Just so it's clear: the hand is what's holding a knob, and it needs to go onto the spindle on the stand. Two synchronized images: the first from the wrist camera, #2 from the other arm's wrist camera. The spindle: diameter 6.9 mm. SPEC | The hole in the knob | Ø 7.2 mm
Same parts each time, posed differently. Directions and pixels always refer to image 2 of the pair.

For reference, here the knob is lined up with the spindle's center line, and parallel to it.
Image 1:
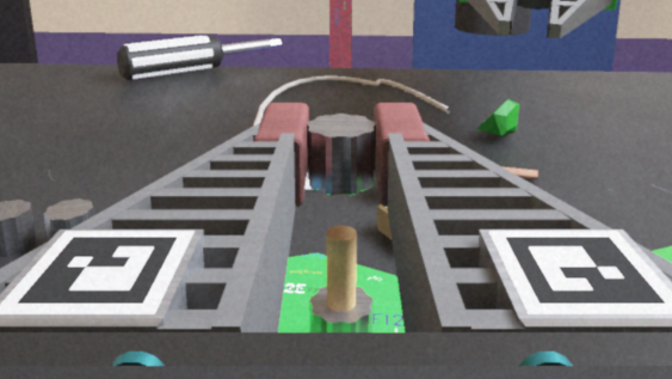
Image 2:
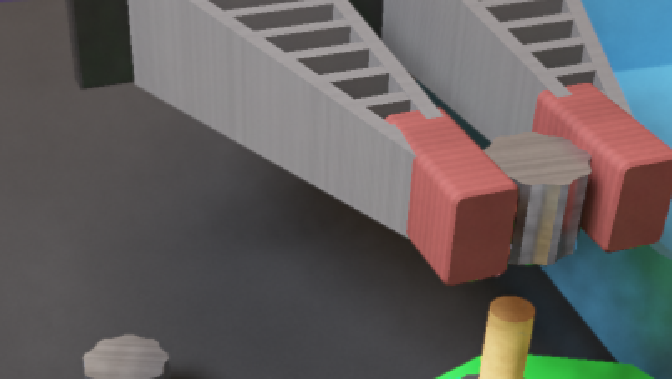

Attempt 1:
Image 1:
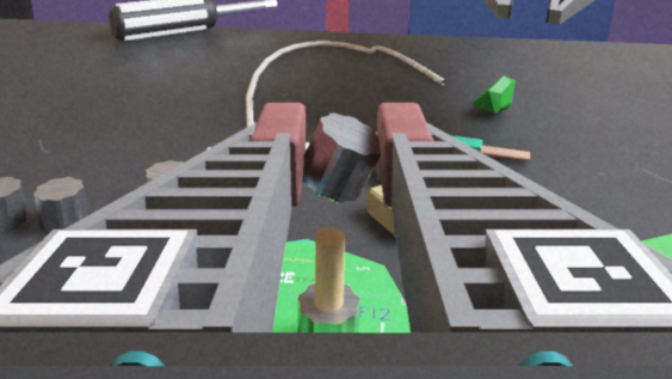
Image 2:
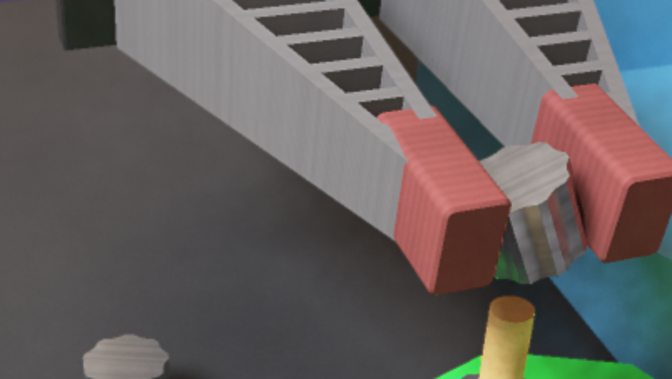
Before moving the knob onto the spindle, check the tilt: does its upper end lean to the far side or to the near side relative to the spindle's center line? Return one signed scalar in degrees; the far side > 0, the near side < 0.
-9.8
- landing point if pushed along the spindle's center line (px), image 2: [523, 319]

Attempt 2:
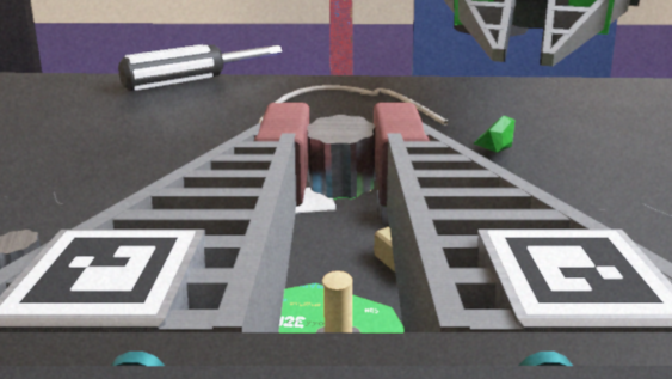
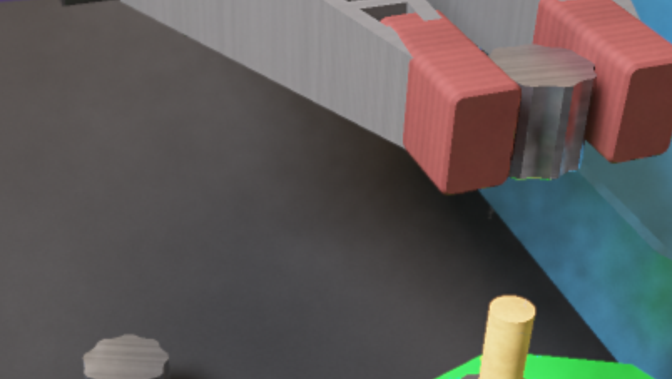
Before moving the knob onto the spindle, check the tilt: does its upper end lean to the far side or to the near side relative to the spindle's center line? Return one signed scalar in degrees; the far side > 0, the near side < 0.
3.2
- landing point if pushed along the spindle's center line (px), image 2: [502, 307]
